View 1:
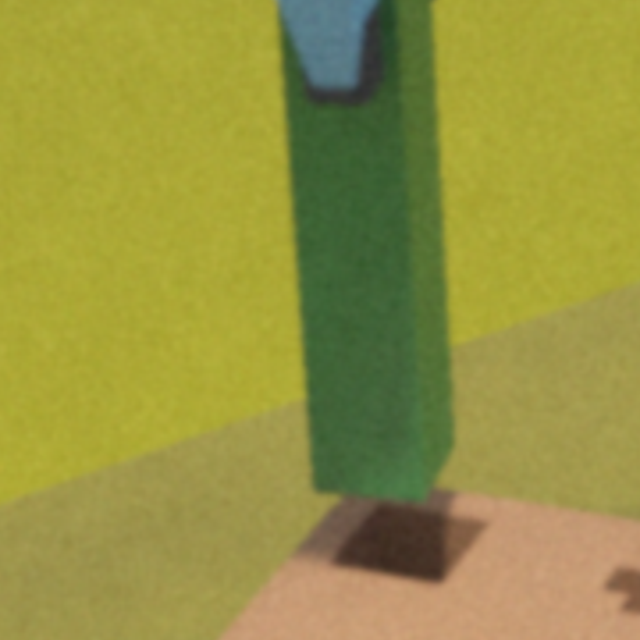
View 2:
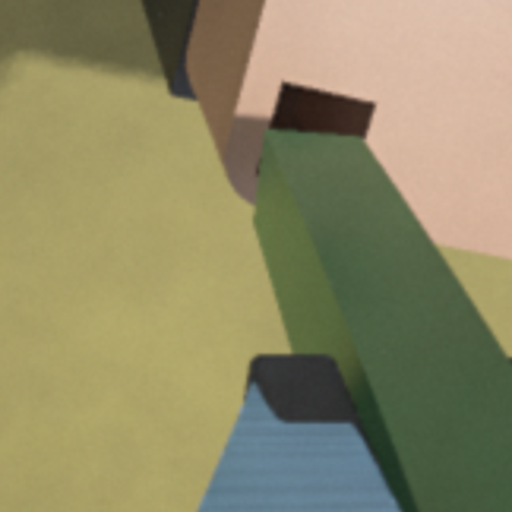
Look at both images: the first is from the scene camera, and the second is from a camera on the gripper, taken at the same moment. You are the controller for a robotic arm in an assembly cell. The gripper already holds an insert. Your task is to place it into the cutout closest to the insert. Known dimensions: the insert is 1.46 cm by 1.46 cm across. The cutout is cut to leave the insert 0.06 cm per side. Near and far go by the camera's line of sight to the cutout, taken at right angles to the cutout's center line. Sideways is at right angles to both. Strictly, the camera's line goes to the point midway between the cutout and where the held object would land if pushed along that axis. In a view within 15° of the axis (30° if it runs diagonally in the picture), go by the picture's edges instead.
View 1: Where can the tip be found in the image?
(384, 471)
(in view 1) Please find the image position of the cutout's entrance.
(409, 543)
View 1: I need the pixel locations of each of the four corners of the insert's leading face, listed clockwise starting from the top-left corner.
(348, 442), (451, 450), (422, 502), (317, 493)
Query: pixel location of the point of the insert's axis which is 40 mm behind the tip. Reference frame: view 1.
(366, 181)
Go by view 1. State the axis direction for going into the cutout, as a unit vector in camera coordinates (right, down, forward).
[0.04, 0.87, 0.50]
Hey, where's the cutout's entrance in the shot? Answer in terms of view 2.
(316, 139)
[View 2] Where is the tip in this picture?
(306, 178)
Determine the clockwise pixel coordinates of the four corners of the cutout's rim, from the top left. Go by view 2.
(281, 80), (377, 103), (347, 194), (254, 175)
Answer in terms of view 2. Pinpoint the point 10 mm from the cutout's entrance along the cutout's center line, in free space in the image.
(331, 162)
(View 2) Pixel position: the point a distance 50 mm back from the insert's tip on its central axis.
(391, 362)
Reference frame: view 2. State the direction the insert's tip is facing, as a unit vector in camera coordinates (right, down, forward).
[-0.02, -0.47, 0.88]
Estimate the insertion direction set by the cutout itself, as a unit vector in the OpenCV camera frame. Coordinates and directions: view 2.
[-0.06, -0.48, 0.88]
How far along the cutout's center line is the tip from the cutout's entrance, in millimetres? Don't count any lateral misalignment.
8.4 mm
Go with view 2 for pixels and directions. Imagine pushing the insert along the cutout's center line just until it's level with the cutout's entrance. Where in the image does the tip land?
(294, 158)
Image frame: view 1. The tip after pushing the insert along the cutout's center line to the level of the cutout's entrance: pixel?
(389, 528)
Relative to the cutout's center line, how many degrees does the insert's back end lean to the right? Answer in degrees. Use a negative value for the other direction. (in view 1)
1
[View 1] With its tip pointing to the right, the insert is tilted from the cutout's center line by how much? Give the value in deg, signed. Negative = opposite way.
-1
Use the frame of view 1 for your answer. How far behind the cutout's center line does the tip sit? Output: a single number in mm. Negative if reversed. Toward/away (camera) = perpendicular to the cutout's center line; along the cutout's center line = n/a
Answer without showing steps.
3.9
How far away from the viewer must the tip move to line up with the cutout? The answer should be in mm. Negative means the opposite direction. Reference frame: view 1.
-3.9
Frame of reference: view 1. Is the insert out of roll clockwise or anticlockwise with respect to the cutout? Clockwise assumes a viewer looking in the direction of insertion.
Anticlockwise
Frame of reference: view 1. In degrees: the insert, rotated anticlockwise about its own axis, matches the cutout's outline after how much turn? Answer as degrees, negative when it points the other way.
-9
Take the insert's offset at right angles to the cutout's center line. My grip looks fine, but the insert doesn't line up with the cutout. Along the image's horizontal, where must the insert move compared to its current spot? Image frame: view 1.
To the right of it.
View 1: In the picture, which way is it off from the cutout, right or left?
left
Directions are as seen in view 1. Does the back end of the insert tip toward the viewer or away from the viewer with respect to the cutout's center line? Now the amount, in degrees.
Away, 2°
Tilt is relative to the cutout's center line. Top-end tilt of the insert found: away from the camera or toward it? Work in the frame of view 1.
The top end is tilted 2° away from the camera.
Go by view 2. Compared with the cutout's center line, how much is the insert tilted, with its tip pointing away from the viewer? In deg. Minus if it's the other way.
2
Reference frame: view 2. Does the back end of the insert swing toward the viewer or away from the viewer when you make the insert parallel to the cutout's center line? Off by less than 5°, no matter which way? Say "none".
none
